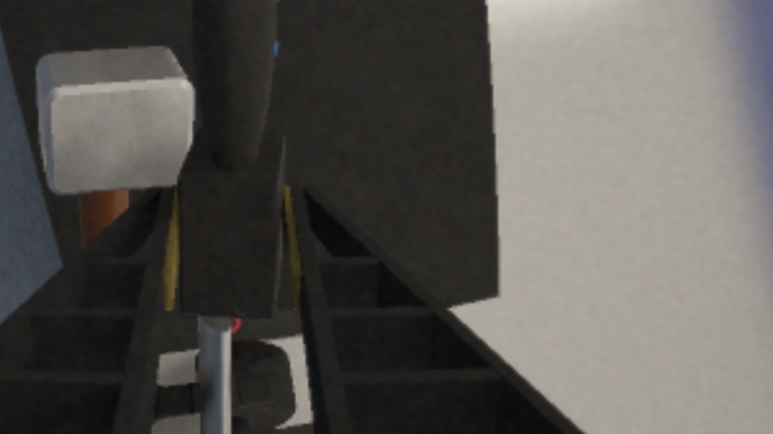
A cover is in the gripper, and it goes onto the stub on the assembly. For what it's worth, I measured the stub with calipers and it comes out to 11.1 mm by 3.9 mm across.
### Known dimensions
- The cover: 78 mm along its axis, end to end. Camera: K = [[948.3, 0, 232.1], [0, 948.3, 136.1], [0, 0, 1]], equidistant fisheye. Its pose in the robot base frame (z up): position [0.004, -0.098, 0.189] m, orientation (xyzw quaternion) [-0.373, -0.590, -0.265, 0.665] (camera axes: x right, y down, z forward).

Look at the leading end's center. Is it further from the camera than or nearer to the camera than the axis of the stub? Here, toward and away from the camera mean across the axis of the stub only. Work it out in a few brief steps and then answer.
Leading end at (234, 282), stub at (214, 313)
Gap along the axis ≈ 8.9 mm
Pushed straight on, it lands at (234, 341)
Its miss has a component of 28.6 px nearer to the camera
Scale that way ≈ 3.77 px/mm
Offset = 28.6 / 3.77 = 7.6 mm
Answer: nearer

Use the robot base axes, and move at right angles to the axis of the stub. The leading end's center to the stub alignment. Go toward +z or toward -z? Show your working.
Move to the right ≈ -2.7 mm, along [0.15, 0.09, 0.98]
Move further from the camera ≈ 7.6 mm, along [-0.82, 0.57, 0.07]
z: -2.7 × 0.98 + 7.6 × 0.07 = -2.1 mm
Answer: -z

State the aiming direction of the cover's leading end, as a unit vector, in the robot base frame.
[0.55, 0.82, -0.16]

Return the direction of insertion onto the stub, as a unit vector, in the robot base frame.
[0.55, 0.82, -0.16]

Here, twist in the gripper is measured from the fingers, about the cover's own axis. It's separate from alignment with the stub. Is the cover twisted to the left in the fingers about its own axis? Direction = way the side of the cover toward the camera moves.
yes

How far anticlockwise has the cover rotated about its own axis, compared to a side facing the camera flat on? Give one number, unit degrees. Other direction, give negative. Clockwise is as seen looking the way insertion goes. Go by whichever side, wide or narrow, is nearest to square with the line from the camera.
-6

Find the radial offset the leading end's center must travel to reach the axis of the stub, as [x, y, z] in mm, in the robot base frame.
[-6.6, 4.1, -2.1]

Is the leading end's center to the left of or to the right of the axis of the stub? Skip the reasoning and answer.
right

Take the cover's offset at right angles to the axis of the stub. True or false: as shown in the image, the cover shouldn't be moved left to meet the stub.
False

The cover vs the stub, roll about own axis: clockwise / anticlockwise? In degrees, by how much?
clockwise, 21°

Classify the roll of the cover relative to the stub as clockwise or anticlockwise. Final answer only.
clockwise
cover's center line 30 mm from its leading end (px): (234, 52)
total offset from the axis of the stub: 8.1 mm
